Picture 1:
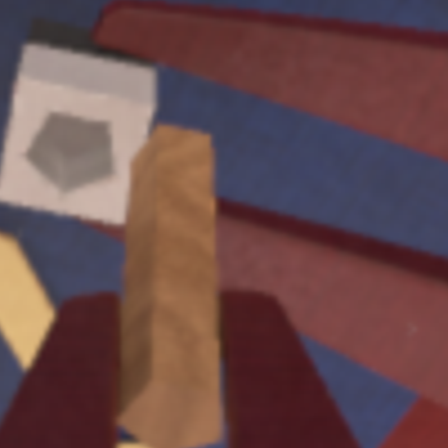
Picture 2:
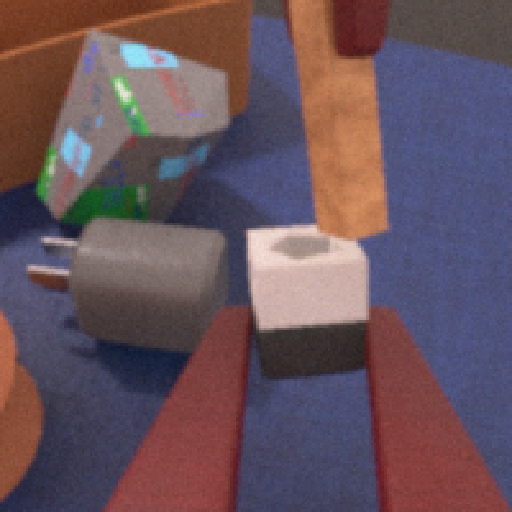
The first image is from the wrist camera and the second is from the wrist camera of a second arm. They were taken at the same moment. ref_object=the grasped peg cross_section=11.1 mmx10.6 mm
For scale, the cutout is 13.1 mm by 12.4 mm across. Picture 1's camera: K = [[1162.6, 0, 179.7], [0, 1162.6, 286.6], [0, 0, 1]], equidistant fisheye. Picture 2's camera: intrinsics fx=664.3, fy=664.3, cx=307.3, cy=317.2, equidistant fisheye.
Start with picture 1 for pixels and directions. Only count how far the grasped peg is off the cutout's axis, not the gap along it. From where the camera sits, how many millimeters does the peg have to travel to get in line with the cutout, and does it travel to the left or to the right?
14 mm, to the left

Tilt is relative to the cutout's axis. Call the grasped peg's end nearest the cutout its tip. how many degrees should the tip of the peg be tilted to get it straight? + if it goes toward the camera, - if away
-6°

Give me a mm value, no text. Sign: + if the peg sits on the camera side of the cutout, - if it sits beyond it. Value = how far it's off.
4
